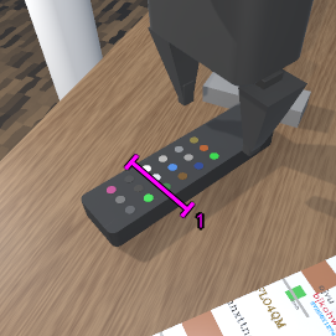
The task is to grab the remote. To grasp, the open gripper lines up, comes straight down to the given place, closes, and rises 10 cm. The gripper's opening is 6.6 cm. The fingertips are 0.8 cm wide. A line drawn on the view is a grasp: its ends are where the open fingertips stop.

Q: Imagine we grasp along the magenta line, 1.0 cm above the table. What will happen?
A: It's held firmly, and lifts cleanly.
